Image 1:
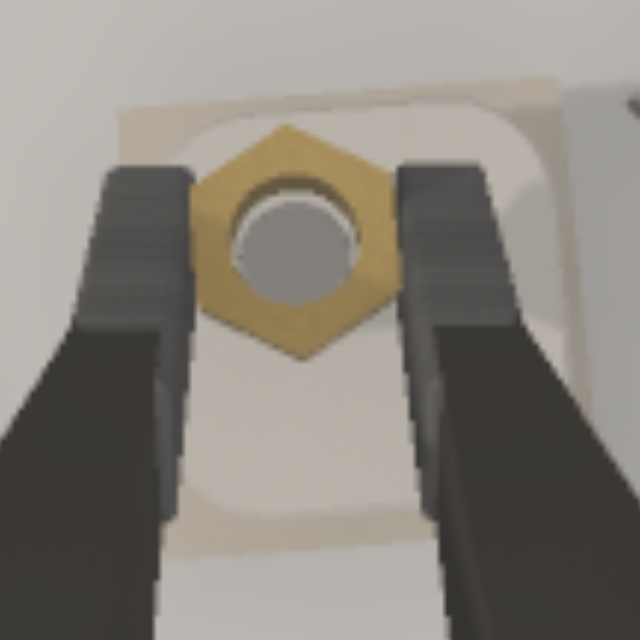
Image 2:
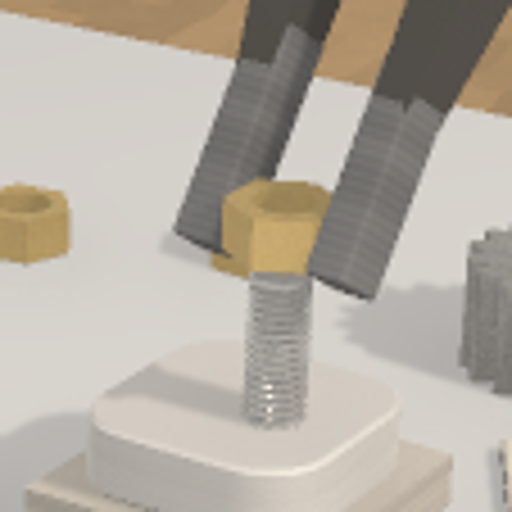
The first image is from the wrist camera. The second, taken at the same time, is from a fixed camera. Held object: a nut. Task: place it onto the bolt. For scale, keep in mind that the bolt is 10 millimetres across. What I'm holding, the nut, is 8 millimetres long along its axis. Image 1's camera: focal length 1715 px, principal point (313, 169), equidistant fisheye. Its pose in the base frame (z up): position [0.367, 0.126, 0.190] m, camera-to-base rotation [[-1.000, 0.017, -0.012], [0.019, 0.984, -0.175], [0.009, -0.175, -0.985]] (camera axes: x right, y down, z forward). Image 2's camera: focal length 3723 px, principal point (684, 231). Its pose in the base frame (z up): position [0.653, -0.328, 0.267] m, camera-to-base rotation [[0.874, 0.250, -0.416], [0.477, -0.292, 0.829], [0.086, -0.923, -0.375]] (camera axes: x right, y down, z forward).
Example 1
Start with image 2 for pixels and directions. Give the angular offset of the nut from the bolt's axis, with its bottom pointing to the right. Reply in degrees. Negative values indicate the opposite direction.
0
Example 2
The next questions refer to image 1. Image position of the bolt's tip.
(295, 256)
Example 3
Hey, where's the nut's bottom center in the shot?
(295, 252)
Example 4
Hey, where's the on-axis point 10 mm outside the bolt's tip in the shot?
(295, 241)
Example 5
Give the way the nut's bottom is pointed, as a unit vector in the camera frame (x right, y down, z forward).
[0.00, 0.17, 0.98]
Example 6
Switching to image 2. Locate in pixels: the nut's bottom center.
(282, 253)
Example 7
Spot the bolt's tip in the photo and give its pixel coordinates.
(281, 272)
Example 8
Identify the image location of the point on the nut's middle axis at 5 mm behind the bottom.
(284, 222)
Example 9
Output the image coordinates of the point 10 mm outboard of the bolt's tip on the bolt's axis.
(284, 211)
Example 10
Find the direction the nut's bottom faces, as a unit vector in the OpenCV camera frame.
[-0.10, 0.92, 0.38]
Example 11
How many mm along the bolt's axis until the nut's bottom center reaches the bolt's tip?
3 mm
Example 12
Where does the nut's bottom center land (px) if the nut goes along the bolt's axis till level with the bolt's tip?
(281, 272)
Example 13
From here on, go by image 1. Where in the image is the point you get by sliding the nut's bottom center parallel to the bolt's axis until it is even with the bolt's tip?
(295, 257)
